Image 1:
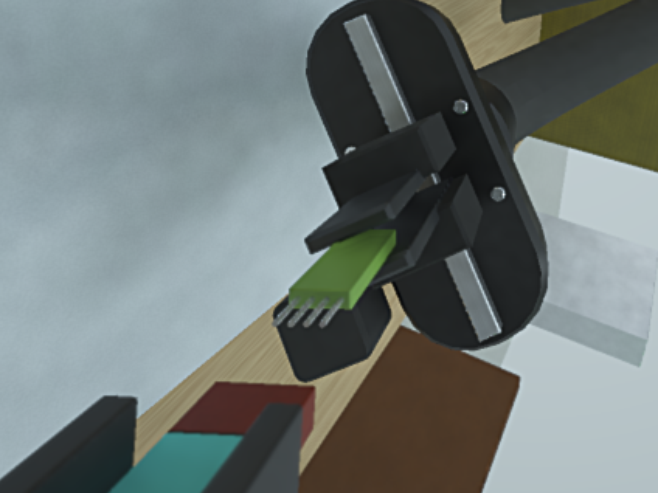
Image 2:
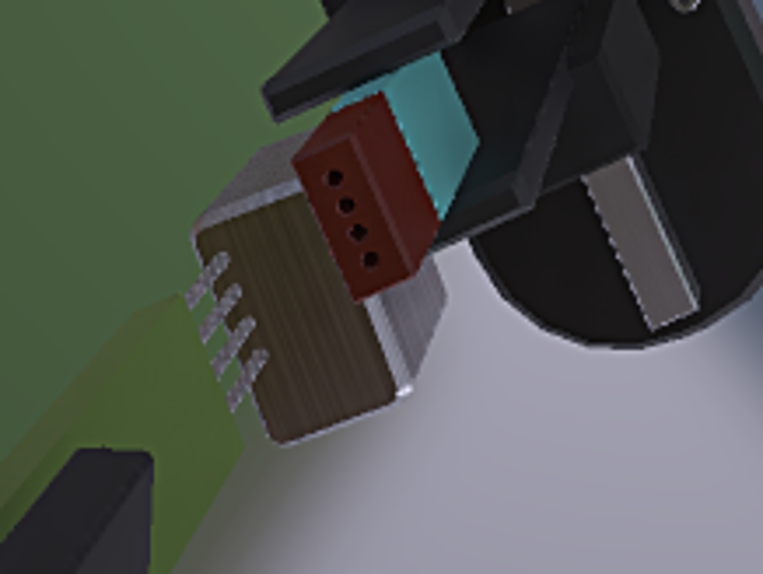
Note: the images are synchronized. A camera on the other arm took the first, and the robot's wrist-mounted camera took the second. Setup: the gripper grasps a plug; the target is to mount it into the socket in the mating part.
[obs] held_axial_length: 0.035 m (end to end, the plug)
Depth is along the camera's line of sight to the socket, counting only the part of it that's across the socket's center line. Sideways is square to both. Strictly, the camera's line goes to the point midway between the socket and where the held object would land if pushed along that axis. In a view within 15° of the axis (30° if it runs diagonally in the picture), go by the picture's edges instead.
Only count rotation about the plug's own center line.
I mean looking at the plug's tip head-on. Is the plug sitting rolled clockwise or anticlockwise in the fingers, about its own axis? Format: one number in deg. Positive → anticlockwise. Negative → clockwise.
-25

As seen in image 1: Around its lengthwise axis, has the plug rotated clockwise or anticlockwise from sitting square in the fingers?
clockwise
